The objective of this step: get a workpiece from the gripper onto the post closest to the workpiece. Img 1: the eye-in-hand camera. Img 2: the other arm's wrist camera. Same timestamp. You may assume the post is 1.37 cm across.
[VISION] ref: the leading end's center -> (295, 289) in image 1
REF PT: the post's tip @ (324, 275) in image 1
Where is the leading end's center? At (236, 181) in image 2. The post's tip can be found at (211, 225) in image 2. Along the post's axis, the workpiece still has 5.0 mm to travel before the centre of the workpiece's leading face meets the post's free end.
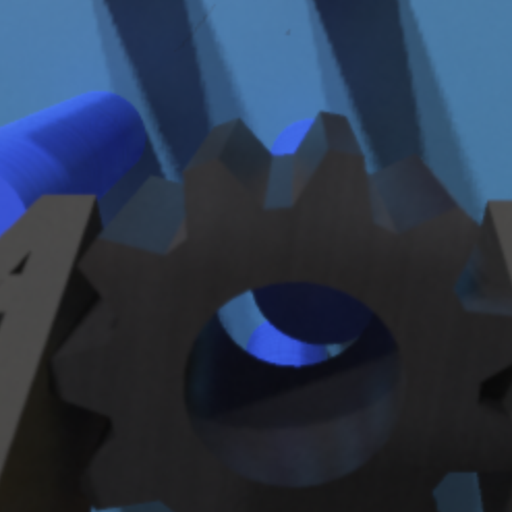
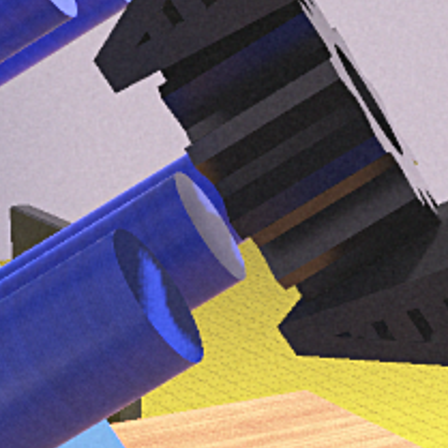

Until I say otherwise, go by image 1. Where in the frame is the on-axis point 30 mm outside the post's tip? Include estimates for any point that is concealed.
(344, 472)
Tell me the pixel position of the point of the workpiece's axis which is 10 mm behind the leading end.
(295, 339)
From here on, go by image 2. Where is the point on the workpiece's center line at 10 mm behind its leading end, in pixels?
(314, 133)
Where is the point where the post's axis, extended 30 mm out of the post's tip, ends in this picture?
(445, 83)
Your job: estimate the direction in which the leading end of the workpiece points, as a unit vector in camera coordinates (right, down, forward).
[-0.86, 0.51, 0.08]
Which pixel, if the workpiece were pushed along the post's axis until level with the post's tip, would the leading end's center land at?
(197, 204)
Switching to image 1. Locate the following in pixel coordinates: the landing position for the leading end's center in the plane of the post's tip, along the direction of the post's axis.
(295, 269)
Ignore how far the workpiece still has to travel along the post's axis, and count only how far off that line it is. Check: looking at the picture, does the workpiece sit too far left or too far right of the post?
Too far left
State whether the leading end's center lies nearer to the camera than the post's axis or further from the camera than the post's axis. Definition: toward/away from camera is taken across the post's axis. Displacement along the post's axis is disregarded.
Nearer
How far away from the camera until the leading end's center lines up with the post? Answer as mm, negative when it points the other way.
0.8
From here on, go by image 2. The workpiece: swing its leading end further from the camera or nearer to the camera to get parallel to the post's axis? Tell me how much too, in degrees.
0°
